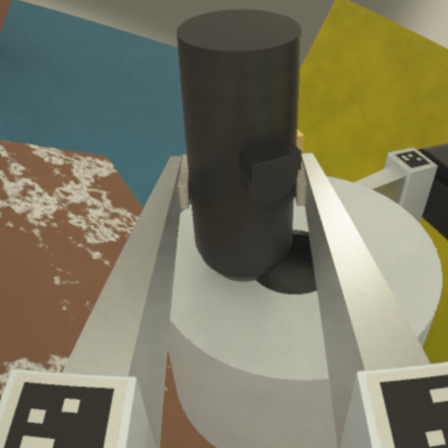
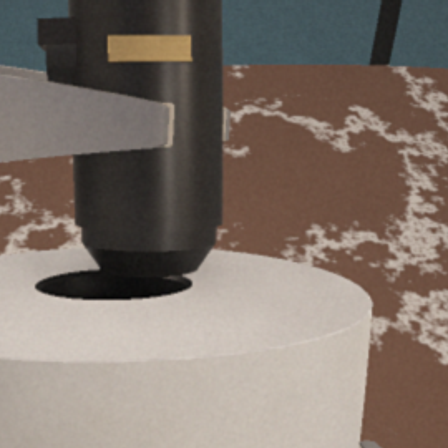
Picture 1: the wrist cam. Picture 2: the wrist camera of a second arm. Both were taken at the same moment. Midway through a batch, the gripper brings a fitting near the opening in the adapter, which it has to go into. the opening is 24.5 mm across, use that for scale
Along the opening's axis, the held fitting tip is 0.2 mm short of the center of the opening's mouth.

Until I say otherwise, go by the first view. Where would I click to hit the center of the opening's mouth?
[293, 260]
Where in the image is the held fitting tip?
[243, 259]
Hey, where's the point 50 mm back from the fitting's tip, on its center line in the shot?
[240, 100]
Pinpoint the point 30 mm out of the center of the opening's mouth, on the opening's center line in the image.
[298, 173]
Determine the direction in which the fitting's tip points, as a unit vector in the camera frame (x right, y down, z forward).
[0.01, 0.83, 0.55]
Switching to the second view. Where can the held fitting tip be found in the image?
[149, 268]
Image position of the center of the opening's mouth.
[113, 283]
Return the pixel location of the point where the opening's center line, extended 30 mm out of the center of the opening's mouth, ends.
[109, 102]
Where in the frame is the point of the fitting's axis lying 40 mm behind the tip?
[146, 46]
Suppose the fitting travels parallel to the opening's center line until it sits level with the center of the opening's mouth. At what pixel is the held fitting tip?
[149, 268]
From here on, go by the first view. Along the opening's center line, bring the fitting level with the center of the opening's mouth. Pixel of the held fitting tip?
[243, 259]
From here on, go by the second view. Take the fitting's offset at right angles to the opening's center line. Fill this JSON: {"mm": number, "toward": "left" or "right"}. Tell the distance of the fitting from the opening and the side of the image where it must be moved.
{"mm": 6.2, "toward": "left"}
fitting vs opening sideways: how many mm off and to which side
6.2 mm, right
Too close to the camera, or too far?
Too far.
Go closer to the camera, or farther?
Closer.
